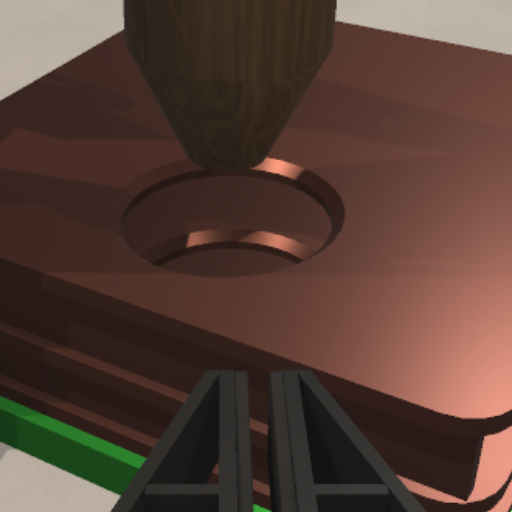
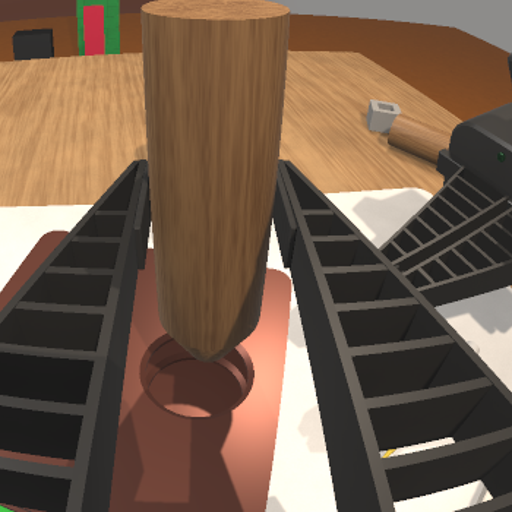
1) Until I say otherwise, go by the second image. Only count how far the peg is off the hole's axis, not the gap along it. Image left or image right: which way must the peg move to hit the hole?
Image left
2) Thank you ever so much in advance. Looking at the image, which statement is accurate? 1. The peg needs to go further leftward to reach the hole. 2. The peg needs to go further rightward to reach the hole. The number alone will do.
1
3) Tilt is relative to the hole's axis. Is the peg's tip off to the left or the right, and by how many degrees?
The right, 2.3°
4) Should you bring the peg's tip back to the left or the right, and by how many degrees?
The left, 2.3°
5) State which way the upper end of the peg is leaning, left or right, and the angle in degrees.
Left, 2.3 degrees
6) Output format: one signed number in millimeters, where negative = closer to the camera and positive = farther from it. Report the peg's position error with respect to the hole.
2
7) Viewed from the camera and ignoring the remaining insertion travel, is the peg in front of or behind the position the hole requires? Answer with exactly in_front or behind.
behind
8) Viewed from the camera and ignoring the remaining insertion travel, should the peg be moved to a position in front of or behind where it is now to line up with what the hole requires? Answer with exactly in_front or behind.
in_front
